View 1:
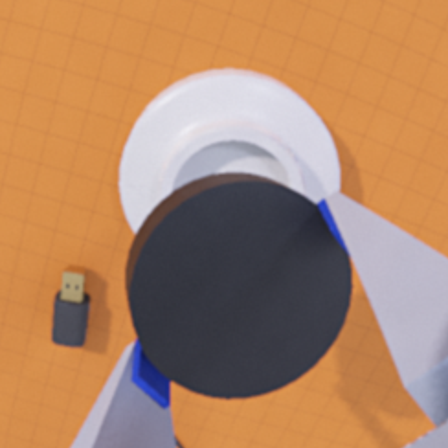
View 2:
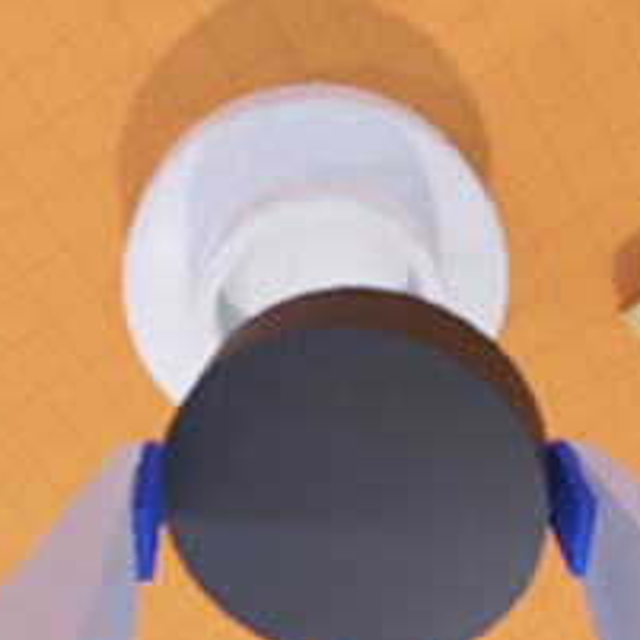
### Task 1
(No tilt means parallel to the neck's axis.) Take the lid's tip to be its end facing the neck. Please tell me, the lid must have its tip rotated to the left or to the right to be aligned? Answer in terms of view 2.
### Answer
To the left.
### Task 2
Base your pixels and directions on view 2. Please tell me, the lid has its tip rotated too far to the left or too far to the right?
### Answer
Too far to the right.
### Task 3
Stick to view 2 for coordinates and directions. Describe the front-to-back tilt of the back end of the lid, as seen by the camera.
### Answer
Leaning toward the camera
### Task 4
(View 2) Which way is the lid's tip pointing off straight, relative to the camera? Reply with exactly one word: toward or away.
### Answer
away
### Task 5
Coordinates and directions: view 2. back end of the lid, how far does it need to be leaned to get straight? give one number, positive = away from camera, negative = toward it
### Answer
+3°
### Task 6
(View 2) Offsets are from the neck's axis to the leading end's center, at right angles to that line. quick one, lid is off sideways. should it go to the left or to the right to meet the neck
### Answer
to the left
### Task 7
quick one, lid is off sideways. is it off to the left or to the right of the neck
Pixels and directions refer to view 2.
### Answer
to the right
